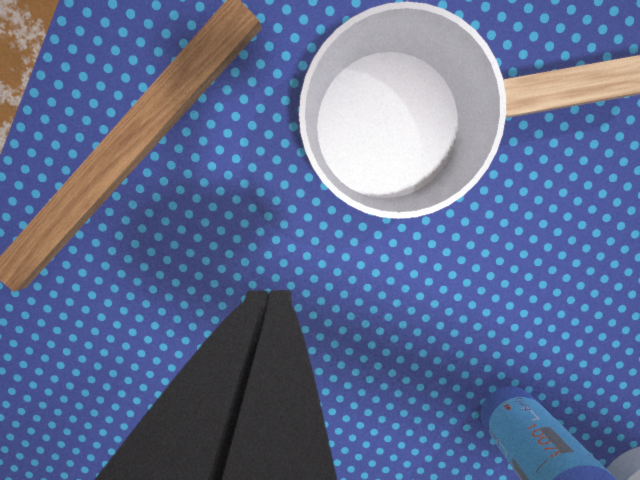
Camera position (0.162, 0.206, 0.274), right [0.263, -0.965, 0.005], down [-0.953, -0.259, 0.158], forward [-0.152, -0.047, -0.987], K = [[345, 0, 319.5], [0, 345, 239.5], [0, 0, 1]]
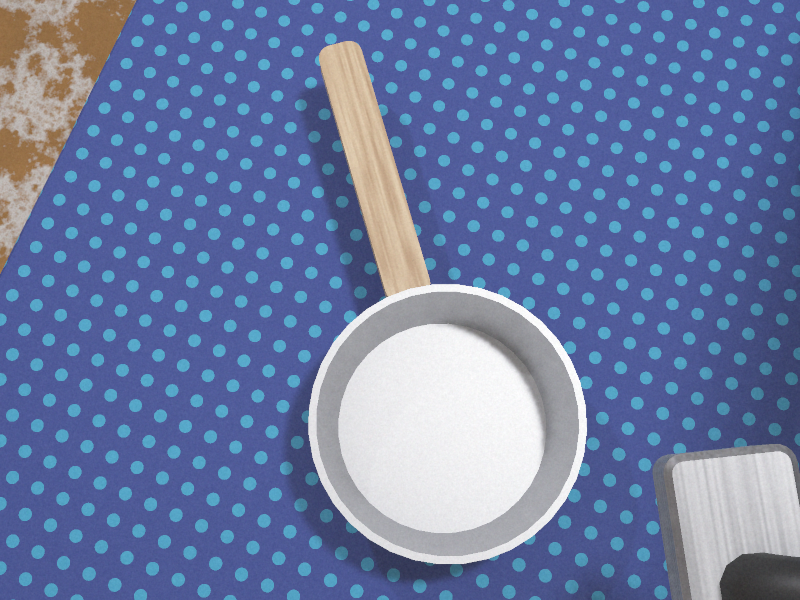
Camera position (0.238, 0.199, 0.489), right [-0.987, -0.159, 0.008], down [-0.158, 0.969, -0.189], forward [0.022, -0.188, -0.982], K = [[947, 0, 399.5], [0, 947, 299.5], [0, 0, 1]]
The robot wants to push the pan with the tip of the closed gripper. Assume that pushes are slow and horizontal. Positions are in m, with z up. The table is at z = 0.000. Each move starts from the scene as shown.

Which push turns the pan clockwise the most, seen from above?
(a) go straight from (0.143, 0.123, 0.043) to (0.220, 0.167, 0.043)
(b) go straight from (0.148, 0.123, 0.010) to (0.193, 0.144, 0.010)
(a)
